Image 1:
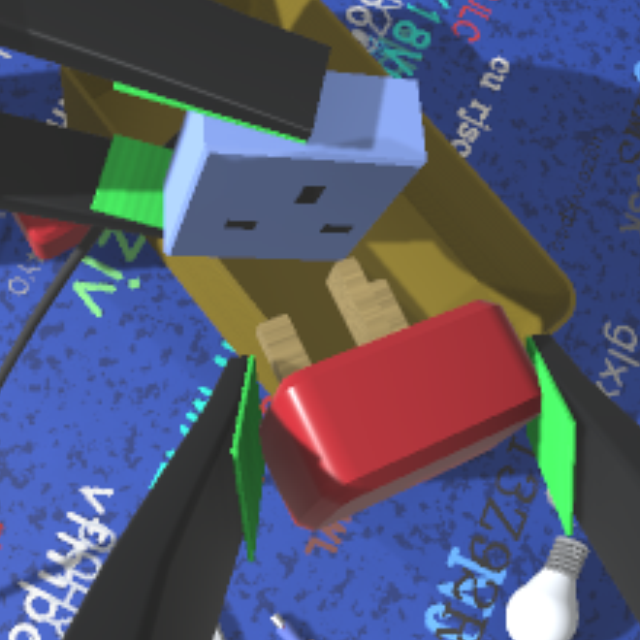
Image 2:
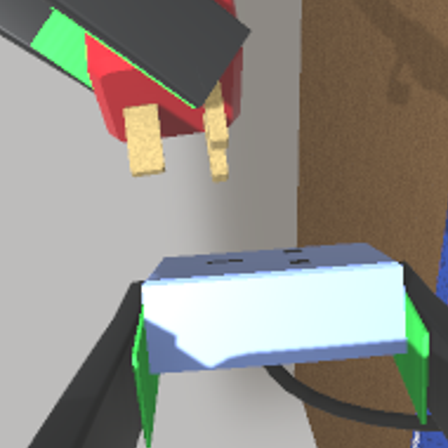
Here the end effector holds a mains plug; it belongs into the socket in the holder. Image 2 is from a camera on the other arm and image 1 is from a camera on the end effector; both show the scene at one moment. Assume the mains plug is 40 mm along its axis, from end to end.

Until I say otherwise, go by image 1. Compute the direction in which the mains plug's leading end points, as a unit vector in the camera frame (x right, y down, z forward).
[-0.45, -0.87, 0.20]

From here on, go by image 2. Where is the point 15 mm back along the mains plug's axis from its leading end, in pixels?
(172, 110)

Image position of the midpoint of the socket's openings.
(256, 259)

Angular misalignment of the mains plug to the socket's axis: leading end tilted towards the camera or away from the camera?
Towards

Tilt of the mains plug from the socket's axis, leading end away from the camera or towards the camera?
Towards

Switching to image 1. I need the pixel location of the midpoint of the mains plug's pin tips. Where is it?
(330, 284)

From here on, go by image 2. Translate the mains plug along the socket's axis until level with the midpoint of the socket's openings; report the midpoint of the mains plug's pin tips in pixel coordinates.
(187, 264)

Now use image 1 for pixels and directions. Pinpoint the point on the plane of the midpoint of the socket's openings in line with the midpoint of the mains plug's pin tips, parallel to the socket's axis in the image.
(322, 176)

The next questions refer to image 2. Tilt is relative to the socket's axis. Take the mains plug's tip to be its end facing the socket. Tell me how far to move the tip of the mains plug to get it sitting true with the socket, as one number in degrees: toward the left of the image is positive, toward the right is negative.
5°

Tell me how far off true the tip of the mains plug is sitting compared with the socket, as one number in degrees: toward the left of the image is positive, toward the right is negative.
-5°

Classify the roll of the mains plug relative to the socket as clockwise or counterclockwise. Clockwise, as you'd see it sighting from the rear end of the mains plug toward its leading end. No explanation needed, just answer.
Counterclockwise

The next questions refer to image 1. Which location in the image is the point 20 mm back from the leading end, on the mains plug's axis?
(376, 376)

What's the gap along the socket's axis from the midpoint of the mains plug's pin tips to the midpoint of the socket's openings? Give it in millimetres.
22.6 mm

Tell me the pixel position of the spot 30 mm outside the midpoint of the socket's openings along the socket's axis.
(309, 345)

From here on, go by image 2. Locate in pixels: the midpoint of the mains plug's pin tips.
(180, 168)

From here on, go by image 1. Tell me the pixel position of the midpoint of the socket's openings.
(300, 209)

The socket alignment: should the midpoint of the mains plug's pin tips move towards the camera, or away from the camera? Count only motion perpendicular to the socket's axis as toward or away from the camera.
Away

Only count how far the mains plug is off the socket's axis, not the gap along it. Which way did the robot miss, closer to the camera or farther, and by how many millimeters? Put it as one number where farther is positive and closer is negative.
-15.5 mm
